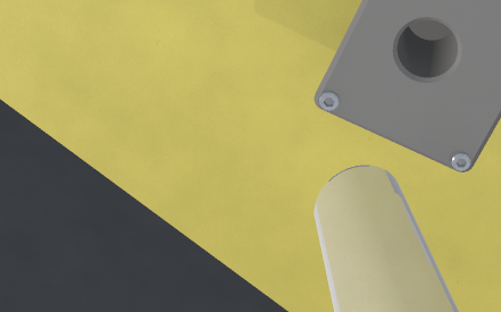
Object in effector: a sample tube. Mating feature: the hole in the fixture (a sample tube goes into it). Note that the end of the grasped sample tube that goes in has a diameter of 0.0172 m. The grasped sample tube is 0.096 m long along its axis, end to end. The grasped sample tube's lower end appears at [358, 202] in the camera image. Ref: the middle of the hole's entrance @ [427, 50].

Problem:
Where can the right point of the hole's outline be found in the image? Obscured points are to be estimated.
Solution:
[457, 55]

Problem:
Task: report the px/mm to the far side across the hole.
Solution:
2.8

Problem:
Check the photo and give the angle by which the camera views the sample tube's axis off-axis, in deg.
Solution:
33°

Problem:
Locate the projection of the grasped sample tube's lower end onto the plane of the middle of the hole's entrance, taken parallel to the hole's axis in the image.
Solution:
[398, 51]

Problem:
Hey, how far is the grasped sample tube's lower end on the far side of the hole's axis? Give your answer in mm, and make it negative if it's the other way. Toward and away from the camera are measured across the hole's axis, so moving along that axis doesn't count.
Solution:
2.3

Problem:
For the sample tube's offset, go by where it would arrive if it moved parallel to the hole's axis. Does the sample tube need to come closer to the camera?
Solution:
Yes.

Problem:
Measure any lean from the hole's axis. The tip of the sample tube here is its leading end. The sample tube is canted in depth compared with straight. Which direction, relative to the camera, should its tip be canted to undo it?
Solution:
Toward the camera

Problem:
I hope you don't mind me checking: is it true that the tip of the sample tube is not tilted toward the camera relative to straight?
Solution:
Yes
